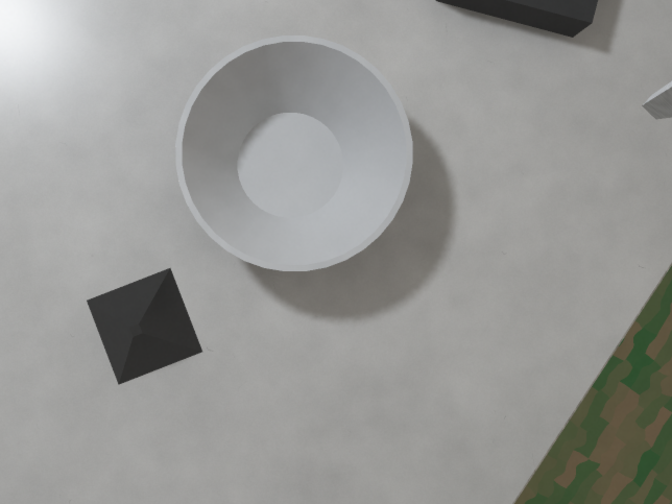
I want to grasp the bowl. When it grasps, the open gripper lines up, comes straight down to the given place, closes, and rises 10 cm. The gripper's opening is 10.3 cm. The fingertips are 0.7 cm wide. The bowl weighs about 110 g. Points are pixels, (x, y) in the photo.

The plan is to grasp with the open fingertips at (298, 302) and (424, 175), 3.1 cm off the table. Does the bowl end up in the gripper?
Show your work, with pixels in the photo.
Way in: clear.
The fingers overlap it by 1.6 cm from their tips.
They only catch its edge, so the first finger pushes it aside.
Answer: No.
